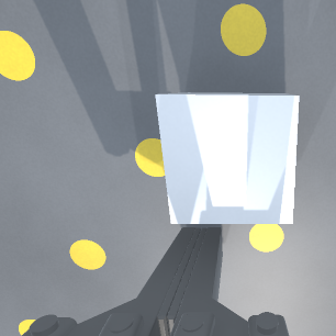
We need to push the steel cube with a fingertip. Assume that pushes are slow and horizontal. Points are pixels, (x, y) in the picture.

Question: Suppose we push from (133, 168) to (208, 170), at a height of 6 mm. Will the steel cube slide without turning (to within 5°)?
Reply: No.
